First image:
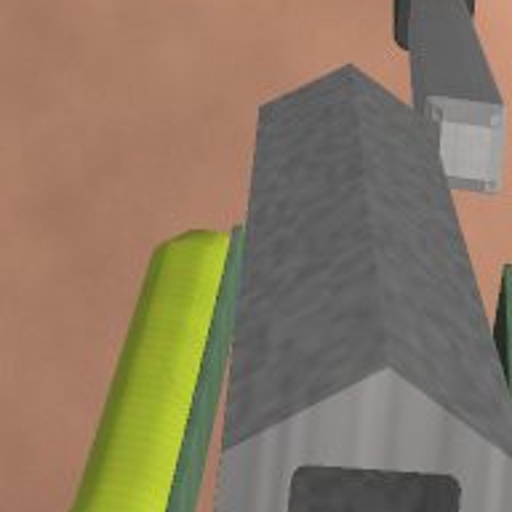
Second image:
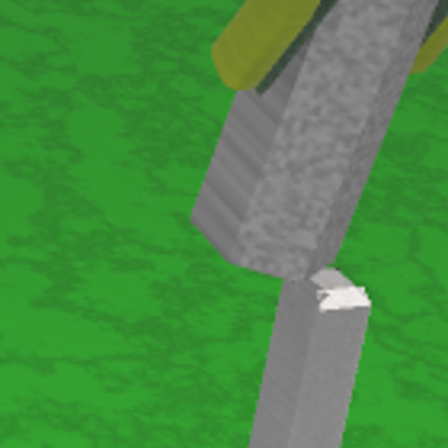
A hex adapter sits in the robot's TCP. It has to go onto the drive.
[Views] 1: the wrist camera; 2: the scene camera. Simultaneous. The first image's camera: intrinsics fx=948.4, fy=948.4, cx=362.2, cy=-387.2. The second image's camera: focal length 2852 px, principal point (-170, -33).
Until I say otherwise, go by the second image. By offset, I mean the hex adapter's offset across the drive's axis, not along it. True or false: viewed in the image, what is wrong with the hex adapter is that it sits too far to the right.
False

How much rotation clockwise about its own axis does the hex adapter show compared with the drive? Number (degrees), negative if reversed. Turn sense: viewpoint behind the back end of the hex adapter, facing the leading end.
0

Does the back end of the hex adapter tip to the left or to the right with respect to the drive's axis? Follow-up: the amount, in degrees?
right, 9°

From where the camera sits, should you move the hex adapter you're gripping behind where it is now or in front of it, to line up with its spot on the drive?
Behind

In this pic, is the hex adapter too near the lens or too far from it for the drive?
Too near
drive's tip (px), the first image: (463, 150)
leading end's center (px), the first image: (339, 164)
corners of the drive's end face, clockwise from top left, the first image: (433, 109), (501, 118), (495, 193), (426, 183)
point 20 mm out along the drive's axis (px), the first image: (480, 226)
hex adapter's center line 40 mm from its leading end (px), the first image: (361, 472)
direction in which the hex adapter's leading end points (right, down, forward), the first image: [-0.06, 0.09, 0.99]
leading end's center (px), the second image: (261, 242)
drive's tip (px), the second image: (329, 279)
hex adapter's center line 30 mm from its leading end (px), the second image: (333, 54)
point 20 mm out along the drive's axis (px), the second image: (357, 151)
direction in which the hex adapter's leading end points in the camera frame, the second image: [-0.26, 0.88, 0.40]
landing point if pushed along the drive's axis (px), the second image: (251, 290)
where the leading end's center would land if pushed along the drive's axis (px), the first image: (343, 140)

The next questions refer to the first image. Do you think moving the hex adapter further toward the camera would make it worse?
Yes

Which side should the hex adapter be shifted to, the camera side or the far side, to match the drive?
The far side, 1.3 mm.
